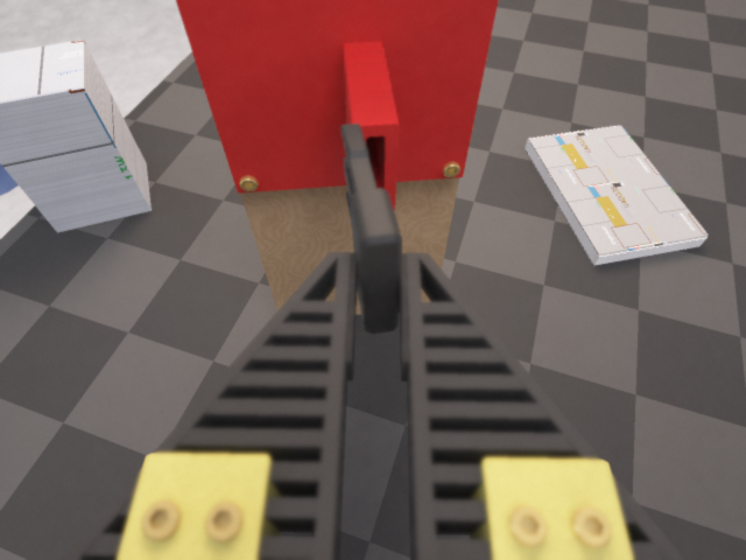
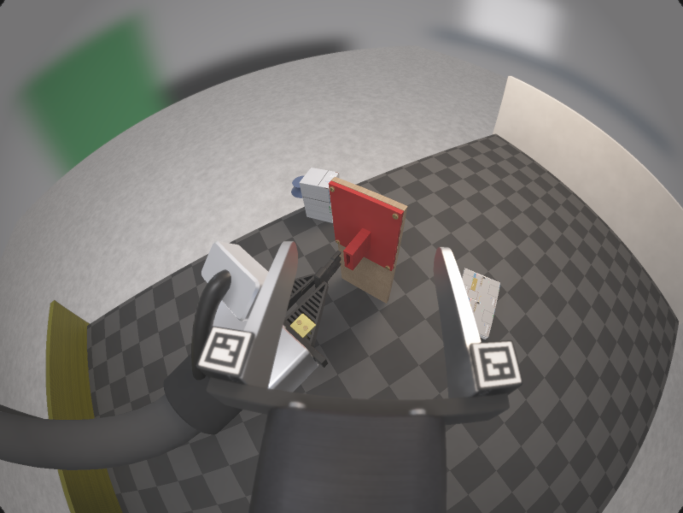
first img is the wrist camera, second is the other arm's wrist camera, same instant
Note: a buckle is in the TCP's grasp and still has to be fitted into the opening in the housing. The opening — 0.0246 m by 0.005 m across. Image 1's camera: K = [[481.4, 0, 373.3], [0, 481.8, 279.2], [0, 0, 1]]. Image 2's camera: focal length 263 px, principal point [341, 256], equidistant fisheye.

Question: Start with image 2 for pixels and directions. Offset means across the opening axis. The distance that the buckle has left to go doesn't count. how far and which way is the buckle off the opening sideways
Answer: 10 mm left

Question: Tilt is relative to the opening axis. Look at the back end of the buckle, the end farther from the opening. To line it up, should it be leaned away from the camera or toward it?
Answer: Away

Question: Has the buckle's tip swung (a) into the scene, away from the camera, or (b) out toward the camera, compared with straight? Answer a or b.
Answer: a

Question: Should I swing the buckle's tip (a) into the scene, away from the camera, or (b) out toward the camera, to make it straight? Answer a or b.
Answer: b

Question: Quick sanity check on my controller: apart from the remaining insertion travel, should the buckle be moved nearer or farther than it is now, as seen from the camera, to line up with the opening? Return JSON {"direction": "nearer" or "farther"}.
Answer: {"direction": "farther"}

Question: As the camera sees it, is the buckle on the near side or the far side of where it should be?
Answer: the near side

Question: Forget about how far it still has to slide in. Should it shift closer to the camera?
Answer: No
